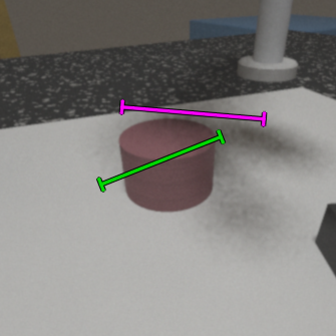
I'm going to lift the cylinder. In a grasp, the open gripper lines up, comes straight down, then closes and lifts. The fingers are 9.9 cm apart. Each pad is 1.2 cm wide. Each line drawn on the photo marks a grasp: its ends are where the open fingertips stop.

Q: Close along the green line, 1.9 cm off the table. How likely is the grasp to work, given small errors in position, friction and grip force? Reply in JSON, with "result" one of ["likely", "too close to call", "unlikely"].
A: {"result": "likely"}
